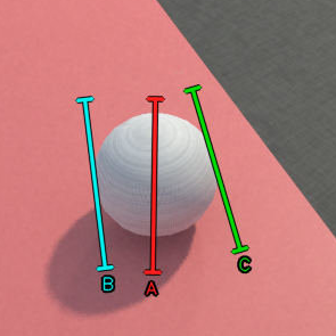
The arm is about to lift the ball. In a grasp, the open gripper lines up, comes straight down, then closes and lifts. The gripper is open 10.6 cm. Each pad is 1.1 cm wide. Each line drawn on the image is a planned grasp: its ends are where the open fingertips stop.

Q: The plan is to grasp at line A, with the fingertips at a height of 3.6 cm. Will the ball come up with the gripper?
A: Yes
